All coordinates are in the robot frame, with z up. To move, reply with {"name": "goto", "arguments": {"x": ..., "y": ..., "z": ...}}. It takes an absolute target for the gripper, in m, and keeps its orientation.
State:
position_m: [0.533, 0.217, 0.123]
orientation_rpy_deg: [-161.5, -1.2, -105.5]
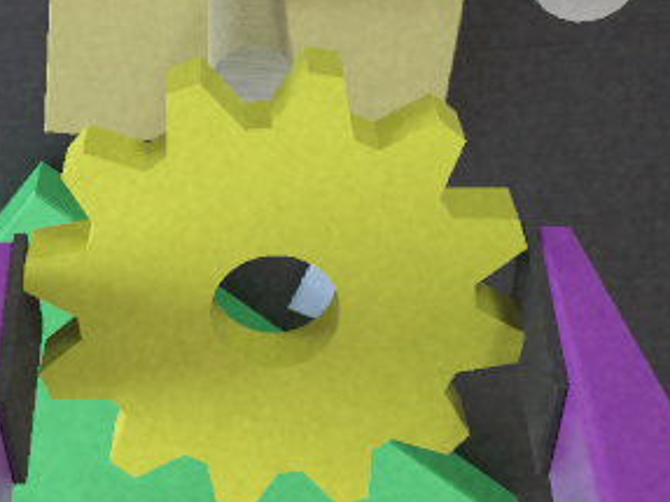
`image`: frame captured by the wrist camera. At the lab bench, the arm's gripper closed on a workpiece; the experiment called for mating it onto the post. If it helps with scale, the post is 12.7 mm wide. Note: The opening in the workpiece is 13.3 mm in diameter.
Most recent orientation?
[-161.5, -1.2, -105.5]

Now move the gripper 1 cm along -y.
{"name": "goto", "arguments": {"x": 0.533, "y": 0.207, "z": 0.123}}
